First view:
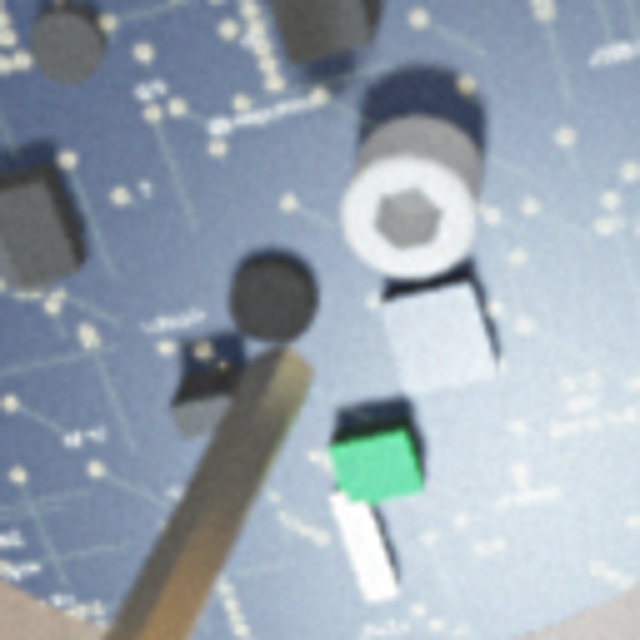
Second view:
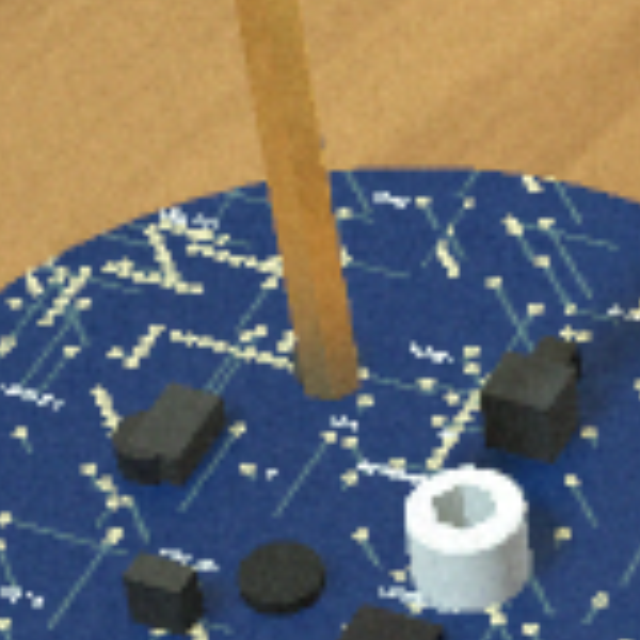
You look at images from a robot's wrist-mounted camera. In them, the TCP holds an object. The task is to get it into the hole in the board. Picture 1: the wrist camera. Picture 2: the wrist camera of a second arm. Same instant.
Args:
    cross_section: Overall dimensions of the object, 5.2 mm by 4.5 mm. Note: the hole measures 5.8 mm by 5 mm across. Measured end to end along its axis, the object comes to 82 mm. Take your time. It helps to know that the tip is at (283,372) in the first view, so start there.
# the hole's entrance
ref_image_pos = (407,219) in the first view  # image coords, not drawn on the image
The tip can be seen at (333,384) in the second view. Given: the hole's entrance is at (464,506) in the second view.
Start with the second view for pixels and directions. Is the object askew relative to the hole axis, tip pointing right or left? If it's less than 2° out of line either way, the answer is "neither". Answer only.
neither
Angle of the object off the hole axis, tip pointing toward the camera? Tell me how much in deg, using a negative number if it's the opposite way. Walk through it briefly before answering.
Tip at (333,384)
30 mm back along its center line: (277,64)
If it were straight, that would be at (289,85)
The difference has a component of 23.3 px away from the camera
At about 8.4 px/mm, that's 23.3 / 8.4 = 2.8 mm
Its back end leans asin(2.8 / 30) = 5° that way, so its tip points toward the camera
Answer: 5
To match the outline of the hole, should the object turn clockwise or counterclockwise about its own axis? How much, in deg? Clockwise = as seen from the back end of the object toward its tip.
counterclockwise, 1°
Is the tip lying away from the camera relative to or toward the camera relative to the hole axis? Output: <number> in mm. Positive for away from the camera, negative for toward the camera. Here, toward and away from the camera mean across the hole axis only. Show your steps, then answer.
The second view: tip at (333,384), hole at (464,506)
The first view: tip at (283,372), hole at (407,219)
Let g be the gap along the axis, d the offset away from the second view's camera, and s the offset to the right in the second view
s ≈ -9.2 mm
In the second view it looks 10.8 mm out along the axis: 0.72 g + 0.7 d + 0.01 s = 10.8
In the first view it looks 12.6 mm out along the axis: 0.46 g - 0.45 d - 0.77 s = 12.6
Solving: g = 13.6 mm, d = 1.6 mm
Answer: 1.6
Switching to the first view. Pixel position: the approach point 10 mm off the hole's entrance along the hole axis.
(391,283)
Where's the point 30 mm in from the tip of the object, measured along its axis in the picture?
(172,588)
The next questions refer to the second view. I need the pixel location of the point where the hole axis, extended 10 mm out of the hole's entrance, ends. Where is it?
(453,416)
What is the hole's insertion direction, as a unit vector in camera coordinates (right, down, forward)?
[0.10, 0.66, 0.74]
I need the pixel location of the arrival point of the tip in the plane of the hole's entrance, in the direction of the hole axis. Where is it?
(351,507)
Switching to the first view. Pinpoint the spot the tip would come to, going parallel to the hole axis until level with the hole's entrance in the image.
(310,283)
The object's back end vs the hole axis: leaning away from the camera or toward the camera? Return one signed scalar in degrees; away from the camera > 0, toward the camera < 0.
-1
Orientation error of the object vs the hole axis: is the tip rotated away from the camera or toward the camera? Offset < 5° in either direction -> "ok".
ok
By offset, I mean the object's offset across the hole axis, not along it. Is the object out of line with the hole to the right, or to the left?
left
